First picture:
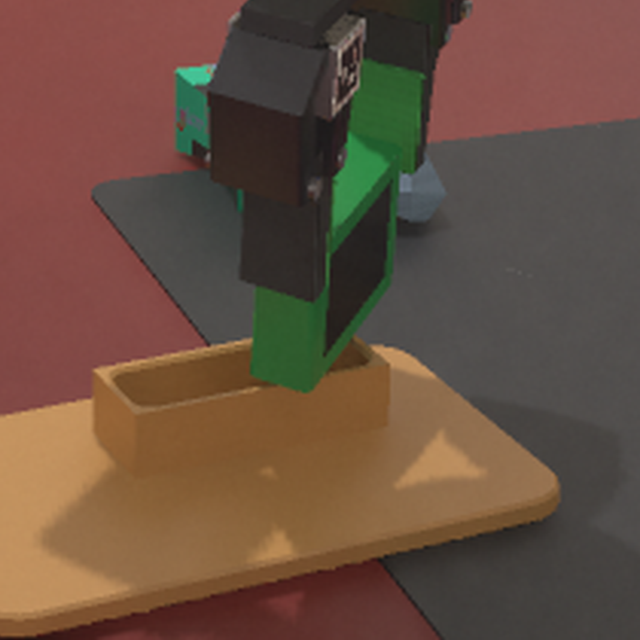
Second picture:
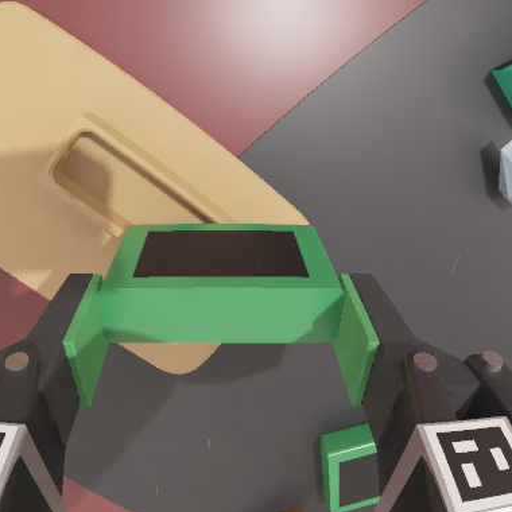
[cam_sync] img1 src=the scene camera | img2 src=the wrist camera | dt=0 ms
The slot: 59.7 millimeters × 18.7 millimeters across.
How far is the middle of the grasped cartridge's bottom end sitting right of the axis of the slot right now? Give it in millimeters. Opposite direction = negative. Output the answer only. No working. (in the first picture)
+18.8

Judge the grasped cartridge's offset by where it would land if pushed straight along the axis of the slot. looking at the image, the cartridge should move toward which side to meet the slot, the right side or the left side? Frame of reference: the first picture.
the left side

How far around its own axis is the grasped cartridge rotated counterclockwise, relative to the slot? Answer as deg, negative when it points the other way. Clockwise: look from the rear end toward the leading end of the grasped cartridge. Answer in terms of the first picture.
+41

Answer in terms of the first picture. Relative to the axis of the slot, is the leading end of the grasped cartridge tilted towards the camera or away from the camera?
Away

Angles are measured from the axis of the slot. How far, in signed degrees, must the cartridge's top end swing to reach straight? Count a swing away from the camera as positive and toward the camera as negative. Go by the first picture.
+6°

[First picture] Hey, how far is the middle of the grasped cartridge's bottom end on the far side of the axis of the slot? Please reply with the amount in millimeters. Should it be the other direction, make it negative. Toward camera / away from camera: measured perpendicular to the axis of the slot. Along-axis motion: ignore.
+16.2

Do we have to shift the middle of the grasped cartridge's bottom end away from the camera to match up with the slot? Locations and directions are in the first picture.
No
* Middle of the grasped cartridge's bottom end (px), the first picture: (322, 326)
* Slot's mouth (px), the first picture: (241, 366)
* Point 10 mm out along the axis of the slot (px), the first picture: (241, 325)
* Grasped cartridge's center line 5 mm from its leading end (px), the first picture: (324, 307)
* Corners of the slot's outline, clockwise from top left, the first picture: (106, 372), (335, 327), (375, 361), (140, 407)
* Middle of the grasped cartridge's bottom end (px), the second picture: (220, 247)
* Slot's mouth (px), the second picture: (145, 210)
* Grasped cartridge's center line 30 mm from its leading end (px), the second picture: (220, 301)
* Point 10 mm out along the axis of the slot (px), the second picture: (142, 220)
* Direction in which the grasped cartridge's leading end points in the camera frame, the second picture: [0.00, -0.59, 0.81]
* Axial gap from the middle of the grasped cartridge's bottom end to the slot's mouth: 3.1 mm
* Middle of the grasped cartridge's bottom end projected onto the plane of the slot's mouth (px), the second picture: (220, 243)
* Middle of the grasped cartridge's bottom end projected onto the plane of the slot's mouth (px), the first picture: (322, 338)

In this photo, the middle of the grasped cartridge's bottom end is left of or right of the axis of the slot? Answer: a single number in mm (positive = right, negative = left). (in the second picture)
+22.2
